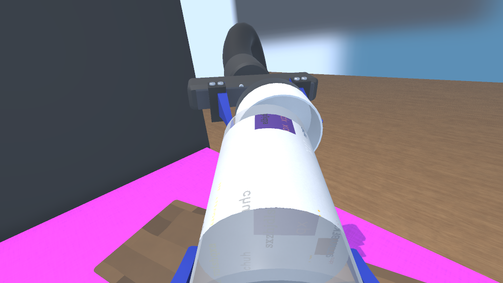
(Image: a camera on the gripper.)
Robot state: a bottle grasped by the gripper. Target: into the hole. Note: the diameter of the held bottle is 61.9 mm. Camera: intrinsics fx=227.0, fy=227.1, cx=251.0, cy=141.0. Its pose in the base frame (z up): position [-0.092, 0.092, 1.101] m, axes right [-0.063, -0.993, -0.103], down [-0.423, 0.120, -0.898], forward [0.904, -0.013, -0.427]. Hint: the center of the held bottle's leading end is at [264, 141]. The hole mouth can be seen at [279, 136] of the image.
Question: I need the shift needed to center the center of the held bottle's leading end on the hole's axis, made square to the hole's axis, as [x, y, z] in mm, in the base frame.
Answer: [0.0, -11.8, 0.2]
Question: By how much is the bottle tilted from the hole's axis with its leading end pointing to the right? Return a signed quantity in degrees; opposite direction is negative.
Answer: 5.5
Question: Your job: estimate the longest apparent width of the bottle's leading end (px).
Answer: 77 px
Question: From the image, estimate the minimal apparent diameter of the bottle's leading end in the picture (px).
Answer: 65 px
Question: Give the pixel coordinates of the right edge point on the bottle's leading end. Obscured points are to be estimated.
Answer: [303, 132]
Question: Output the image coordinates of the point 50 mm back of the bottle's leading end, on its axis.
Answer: [267, 189]
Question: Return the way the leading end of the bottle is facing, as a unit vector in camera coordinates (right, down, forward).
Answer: [0.02, -0.54, 0.84]
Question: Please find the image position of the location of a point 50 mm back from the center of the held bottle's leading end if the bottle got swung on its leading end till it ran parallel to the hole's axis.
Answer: [276, 187]
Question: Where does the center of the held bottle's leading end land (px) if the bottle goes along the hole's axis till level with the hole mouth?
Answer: [264, 138]
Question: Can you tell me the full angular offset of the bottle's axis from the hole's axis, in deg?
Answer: 5.5°
